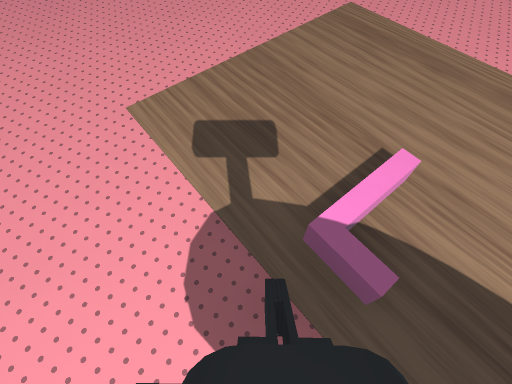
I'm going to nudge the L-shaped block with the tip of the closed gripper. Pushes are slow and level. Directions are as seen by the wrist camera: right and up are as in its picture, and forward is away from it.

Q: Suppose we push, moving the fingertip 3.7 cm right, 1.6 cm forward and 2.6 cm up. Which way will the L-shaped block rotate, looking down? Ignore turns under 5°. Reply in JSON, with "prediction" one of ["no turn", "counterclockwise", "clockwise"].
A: {"prediction": "no turn"}

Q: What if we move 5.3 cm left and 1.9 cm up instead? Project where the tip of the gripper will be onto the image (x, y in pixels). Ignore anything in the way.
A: (180, 259)

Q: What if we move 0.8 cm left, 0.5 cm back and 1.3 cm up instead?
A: (261, 272)
